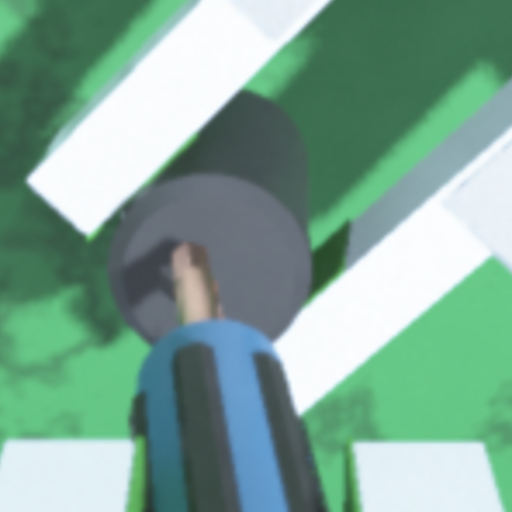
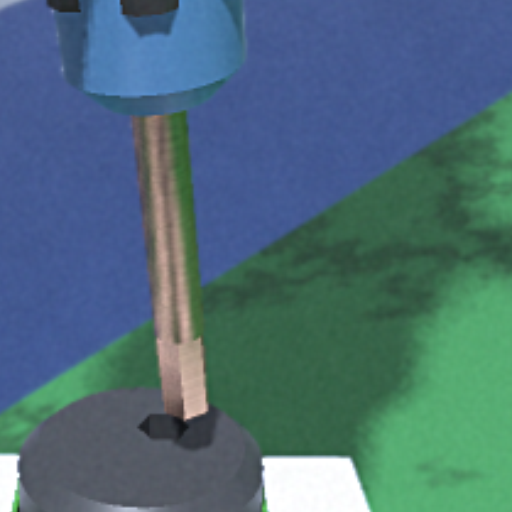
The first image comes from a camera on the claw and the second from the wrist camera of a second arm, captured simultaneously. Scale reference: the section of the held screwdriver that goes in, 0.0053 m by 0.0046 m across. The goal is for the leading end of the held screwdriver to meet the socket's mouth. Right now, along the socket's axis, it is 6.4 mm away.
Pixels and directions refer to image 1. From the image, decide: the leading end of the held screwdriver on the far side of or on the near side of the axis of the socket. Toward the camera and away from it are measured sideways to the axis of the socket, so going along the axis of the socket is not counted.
near side
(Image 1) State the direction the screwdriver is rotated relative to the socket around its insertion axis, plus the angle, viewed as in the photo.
counterclockwise, 23°
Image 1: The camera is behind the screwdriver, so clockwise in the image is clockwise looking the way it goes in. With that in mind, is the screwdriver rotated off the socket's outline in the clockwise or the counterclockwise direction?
It's rotated off in the counterclockwise direction.
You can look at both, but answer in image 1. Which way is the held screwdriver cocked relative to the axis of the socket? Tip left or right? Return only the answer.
left
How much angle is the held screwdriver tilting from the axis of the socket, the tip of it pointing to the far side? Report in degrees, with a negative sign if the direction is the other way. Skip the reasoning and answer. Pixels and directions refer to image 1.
0
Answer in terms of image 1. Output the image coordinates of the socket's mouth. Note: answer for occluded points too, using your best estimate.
[177, 281]
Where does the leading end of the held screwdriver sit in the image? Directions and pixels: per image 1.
[190, 258]
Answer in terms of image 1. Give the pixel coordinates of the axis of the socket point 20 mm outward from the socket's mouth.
[166, 338]
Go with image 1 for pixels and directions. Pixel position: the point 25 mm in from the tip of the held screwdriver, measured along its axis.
[203, 336]
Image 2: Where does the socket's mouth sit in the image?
[163, 426]
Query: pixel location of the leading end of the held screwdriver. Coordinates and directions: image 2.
[186, 407]
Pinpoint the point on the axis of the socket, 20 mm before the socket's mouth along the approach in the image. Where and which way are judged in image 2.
[167, 271]
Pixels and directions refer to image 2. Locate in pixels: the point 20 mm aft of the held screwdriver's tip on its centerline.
[171, 245]
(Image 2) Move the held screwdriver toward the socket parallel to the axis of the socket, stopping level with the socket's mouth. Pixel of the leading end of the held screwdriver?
[185, 455]
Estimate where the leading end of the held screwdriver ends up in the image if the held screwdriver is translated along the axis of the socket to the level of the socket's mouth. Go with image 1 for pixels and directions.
[193, 242]
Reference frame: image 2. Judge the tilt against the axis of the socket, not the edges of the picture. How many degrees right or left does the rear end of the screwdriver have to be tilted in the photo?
6° right.
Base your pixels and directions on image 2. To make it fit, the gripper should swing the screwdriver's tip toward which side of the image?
Left
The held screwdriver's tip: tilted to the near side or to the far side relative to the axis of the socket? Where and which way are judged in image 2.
far side
